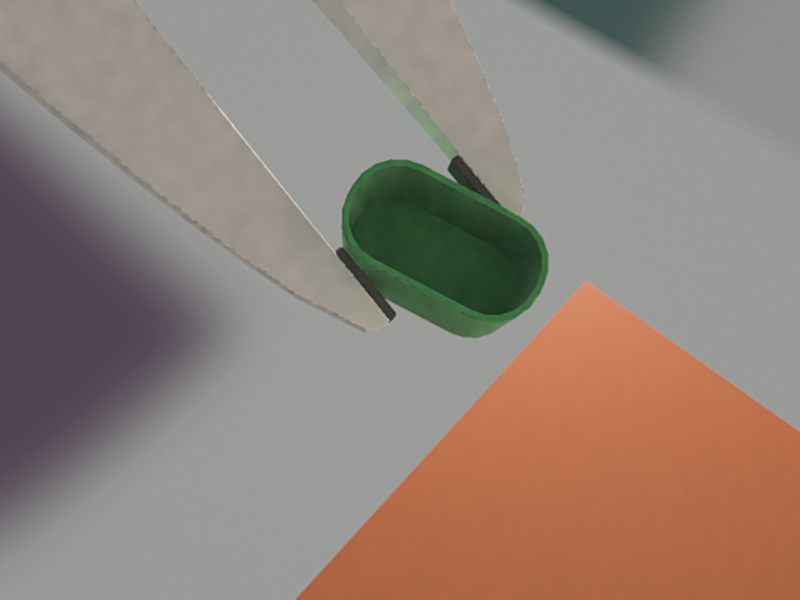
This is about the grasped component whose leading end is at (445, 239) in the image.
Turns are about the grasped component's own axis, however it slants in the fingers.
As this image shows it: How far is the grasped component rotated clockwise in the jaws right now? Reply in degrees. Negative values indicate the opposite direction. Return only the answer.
-23
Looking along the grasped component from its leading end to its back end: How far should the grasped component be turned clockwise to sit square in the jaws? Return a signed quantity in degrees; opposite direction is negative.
+23
